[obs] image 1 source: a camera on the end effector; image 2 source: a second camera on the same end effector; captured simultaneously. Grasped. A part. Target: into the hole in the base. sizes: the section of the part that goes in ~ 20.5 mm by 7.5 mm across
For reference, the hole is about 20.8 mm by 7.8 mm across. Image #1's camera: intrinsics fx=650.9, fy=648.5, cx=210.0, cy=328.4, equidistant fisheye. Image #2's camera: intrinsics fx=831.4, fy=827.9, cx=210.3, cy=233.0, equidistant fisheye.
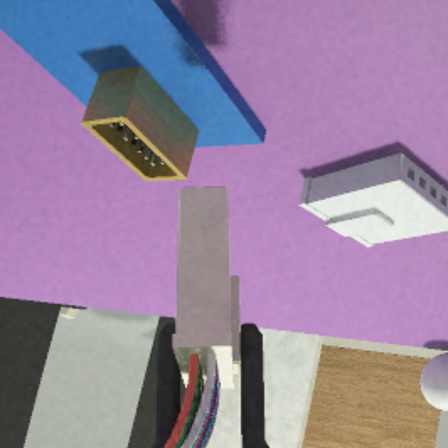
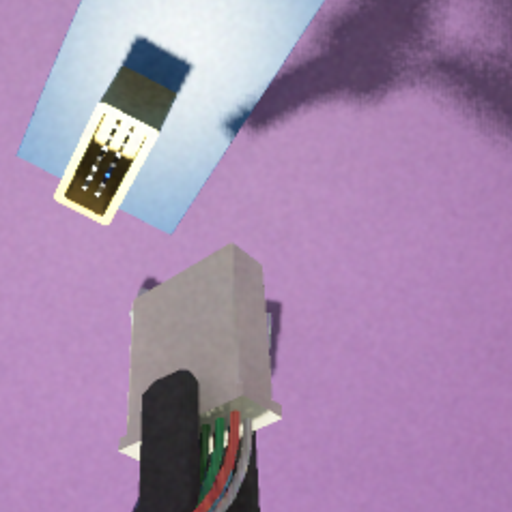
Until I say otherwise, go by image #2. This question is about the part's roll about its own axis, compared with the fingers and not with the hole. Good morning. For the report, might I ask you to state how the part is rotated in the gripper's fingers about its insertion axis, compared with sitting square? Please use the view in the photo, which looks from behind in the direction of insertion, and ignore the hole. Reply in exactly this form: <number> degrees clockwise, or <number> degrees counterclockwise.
3 degrees counterclockwise

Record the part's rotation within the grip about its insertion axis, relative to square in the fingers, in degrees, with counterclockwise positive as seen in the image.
+3°

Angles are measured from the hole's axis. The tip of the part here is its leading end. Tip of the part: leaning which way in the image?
Left

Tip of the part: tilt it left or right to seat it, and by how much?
Right by 14°

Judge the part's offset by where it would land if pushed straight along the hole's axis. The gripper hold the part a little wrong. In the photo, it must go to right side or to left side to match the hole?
Left side

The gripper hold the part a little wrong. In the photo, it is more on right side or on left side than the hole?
Right side

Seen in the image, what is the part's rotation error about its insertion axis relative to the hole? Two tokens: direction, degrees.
clockwise 24

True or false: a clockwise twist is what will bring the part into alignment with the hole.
False

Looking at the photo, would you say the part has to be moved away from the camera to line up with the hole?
No

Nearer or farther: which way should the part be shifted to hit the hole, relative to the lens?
Nearer

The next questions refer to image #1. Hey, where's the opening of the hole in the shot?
(135, 151)

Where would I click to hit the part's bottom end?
(206, 218)

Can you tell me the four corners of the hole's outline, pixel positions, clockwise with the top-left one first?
(89, 125), (122, 121), (178, 176), (147, 177)

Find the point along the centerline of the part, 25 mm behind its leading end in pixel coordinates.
(206, 360)

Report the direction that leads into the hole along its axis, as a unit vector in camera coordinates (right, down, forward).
[0.22, -0.95, 0.22]

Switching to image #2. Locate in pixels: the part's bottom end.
(196, 283)

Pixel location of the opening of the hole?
(103, 167)

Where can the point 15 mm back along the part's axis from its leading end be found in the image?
(197, 365)

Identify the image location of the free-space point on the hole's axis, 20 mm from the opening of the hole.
(61, 247)

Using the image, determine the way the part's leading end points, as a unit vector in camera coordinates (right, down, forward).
[-0.02, -0.73, 0.68]

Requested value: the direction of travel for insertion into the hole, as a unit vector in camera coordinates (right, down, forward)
[0.21, -0.65, 0.73]

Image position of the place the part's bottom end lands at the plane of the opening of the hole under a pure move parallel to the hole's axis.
(217, 219)

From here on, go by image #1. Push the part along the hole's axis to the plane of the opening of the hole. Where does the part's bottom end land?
(226, 141)
